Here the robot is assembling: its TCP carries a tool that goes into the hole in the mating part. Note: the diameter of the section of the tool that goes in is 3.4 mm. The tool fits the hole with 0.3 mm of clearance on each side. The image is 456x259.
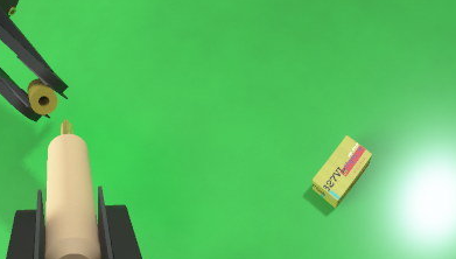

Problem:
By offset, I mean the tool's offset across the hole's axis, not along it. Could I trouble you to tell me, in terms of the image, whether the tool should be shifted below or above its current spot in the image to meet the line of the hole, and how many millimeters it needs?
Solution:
Above, 1.0 mm

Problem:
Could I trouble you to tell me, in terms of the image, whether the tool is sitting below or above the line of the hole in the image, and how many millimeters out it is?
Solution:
Below, 1.0 mm

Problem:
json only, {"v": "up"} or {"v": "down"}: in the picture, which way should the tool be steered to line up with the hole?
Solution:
{"v": "up"}

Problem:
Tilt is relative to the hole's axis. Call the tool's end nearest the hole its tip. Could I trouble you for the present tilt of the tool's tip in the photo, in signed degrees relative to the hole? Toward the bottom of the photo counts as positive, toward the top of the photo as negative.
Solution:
-12°

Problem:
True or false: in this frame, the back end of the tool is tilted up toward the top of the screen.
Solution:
False

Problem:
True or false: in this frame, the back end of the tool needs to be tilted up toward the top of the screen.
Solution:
True

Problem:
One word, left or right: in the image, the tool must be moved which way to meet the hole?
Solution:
left

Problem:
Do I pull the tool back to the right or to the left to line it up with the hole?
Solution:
left

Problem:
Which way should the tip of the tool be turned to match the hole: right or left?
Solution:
Left

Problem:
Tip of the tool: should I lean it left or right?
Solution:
Left.
